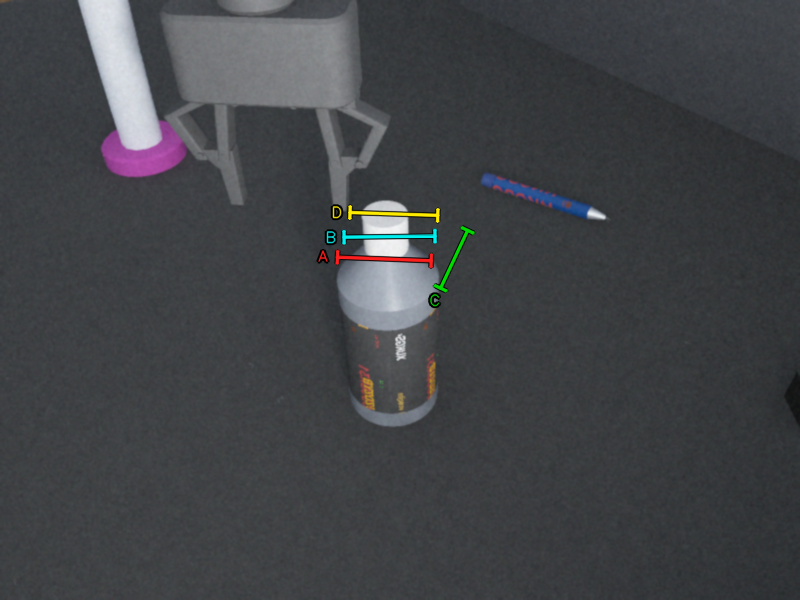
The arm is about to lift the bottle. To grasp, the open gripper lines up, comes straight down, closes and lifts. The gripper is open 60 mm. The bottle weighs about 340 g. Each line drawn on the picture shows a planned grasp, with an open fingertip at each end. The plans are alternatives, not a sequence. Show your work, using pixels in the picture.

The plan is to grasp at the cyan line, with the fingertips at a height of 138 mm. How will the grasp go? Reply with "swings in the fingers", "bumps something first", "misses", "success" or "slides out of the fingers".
Open fingertips: [344, 237] and [434, 236]
Way in: clear.
The fingers overlap it by 30 mm from their tips.
They meet a corner or a slope.
That's too steep for friction to hold.
Answer: slides out of the fingers

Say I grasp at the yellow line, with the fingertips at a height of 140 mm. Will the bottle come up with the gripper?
Open fingertips: [350, 212] and [437, 215]
Way in: clear.
Between the pads: nothing. They close 19 mm to the side of it.
Answer: No.
